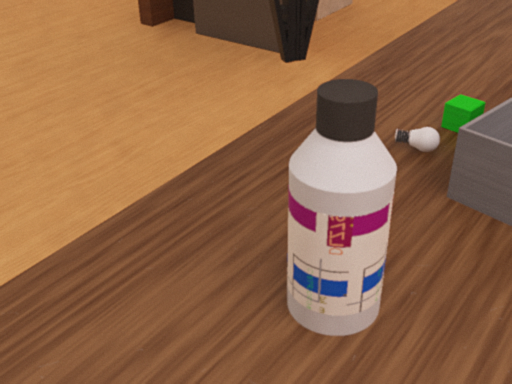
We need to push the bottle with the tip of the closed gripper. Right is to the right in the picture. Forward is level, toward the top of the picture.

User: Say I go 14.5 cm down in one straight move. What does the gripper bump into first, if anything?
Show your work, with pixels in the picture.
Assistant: Path of the gripper's tip: (293, 59) to (289, 266)
Height above the table: 12.6 cm to -2.0 cm
After 12.0 cm, the body of the gripper hits the bottle at (343, 103).
Answer: The bottle
